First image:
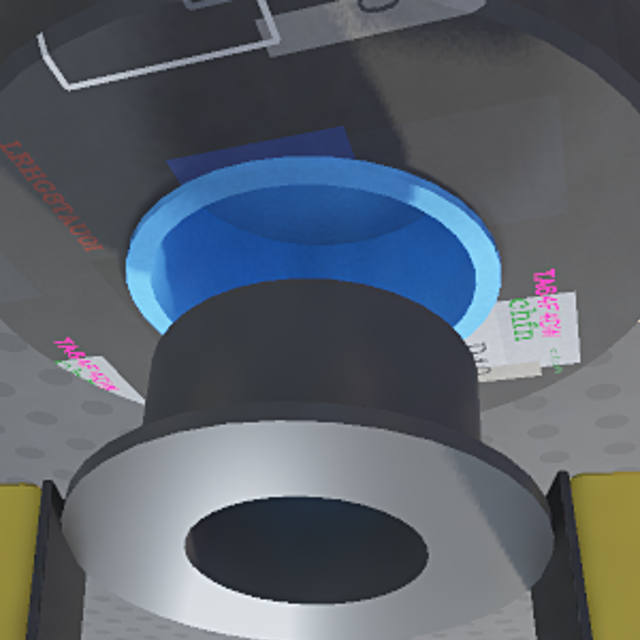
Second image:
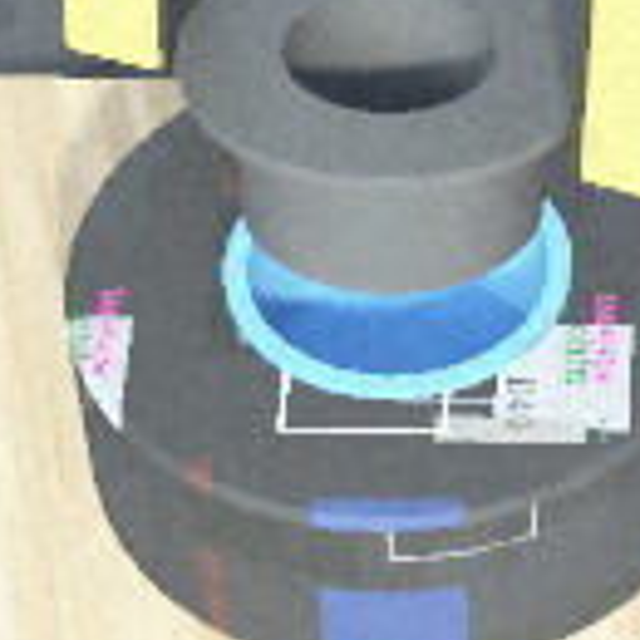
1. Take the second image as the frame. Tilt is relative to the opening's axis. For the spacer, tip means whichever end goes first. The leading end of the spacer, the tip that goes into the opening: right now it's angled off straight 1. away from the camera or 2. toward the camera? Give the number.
2
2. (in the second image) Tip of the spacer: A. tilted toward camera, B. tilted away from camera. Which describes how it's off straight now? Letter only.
A
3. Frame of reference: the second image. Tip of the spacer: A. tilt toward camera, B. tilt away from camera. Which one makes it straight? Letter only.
B
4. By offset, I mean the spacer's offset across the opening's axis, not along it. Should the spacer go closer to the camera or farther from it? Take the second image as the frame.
Farther
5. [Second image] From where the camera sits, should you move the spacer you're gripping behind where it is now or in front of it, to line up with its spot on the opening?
Behind
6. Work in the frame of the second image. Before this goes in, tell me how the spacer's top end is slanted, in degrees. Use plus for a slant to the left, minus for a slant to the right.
-2°
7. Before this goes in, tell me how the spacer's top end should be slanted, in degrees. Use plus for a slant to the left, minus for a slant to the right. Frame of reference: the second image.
+2°
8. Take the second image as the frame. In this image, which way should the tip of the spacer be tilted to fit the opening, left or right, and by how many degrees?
Right, 2 degrees
